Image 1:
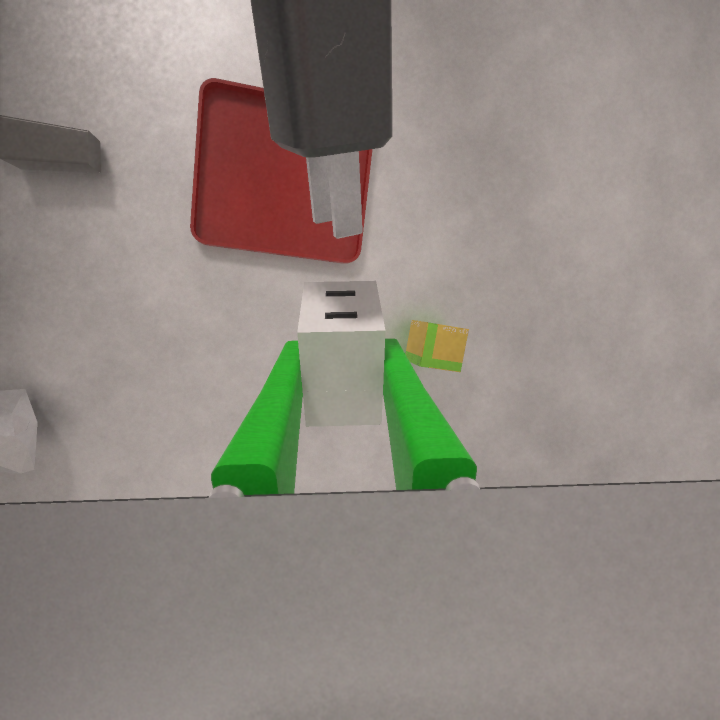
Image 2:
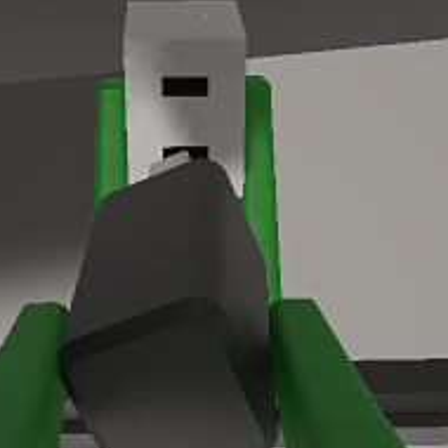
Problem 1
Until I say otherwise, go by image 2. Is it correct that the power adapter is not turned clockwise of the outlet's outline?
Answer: Yes

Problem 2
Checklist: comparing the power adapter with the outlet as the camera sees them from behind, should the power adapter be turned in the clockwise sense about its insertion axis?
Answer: Yes

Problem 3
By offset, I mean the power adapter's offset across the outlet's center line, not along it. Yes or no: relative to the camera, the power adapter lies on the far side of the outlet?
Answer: Yes

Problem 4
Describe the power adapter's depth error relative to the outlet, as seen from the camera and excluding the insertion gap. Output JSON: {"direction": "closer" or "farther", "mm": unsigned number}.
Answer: {"direction": "farther", "mm": 5.0}

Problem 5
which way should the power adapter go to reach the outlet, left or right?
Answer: right

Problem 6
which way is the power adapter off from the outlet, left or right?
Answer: left

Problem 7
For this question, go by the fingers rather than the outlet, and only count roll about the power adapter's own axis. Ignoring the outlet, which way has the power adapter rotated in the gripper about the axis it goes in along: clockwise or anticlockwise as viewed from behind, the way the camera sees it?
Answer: anticlockwise

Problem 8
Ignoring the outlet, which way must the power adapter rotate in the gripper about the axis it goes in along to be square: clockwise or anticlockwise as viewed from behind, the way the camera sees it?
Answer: clockwise

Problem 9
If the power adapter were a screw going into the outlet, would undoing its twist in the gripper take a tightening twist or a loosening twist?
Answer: It would take a tightening twist of 23 degrees.

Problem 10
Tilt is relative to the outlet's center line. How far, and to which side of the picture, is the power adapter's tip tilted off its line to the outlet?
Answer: 3° to the right
